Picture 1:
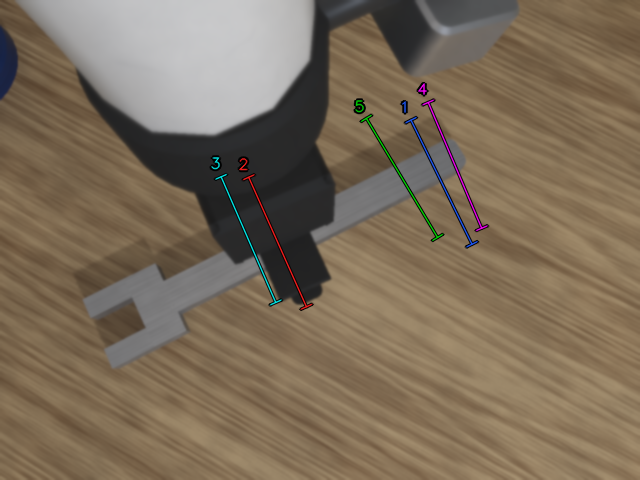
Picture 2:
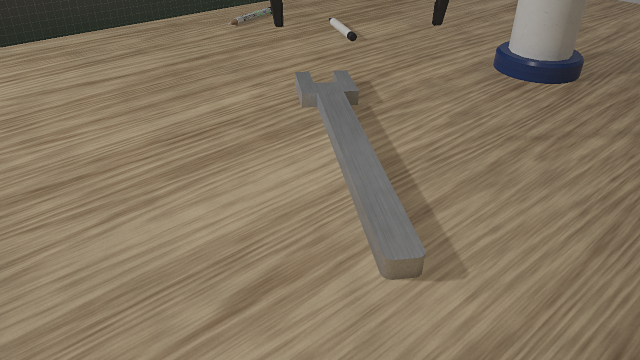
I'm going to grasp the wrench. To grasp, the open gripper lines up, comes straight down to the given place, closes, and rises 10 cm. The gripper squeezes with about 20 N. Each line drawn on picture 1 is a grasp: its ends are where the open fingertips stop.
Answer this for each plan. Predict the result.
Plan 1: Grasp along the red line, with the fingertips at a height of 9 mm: It's held firmly, and lifts cleanly.
